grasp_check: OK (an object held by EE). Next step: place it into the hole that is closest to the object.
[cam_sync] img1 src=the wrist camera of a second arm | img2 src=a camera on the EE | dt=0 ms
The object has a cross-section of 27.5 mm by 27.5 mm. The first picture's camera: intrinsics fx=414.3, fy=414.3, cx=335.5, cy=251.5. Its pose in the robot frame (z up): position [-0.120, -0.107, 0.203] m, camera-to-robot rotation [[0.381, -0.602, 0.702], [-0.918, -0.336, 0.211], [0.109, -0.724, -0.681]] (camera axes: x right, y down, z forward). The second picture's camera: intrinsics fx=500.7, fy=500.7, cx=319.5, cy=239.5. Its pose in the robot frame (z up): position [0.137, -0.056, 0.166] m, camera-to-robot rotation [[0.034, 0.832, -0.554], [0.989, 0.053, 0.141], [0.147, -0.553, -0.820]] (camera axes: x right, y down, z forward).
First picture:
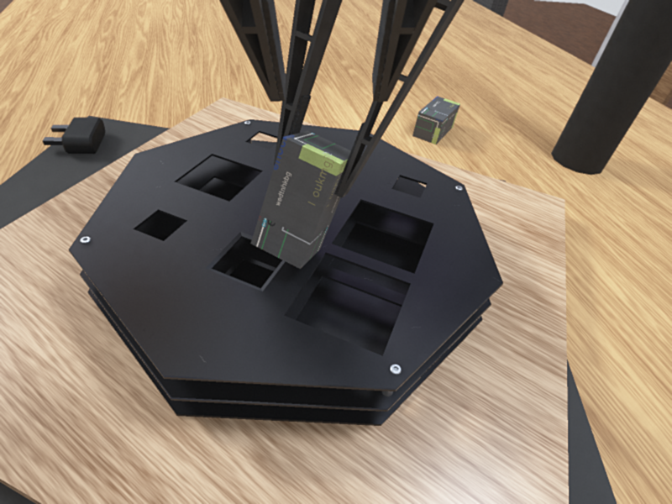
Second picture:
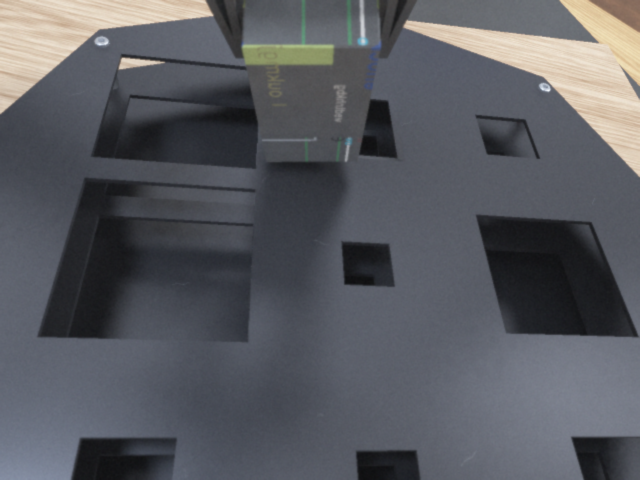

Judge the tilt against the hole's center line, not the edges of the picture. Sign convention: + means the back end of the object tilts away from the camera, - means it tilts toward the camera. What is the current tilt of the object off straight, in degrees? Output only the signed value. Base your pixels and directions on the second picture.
-20
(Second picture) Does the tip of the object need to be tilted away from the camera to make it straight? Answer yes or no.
no
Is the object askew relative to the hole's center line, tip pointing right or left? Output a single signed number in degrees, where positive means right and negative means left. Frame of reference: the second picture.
+4
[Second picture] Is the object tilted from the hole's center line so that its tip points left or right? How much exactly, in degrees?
Right, 4 degrees
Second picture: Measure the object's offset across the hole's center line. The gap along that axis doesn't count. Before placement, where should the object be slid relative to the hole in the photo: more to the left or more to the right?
It should be slid more to the right.
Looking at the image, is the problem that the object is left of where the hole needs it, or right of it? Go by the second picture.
It's left of it.
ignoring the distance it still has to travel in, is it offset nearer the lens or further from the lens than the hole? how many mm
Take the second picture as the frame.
nearer the lens, 12.7 mm
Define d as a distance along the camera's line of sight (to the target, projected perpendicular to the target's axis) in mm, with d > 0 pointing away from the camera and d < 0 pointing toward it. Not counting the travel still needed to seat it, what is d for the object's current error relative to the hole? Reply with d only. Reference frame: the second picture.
-12.7
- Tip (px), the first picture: (287, 246)
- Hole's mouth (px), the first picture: (250, 259)
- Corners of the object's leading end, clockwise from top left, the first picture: (250, 243), (275, 226), (320, 249), (300, 269)
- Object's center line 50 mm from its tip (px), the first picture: (319, 155)
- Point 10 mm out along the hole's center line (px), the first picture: (250, 245)
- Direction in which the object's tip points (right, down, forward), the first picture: [-0.35, 0.82, 0.45]
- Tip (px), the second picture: (311, 121)
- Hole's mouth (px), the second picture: (353, 122)
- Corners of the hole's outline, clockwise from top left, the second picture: (311, 91), (388, 98), (398, 156), (313, 149)
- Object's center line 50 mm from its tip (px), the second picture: (311, 5)
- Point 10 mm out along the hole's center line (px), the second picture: (359, 99)
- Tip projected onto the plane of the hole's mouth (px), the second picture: (308, 139)
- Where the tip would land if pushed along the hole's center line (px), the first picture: (286, 258)
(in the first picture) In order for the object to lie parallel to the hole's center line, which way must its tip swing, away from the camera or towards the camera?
Away
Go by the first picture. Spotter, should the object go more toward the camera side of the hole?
Yes
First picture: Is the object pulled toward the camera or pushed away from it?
pushed
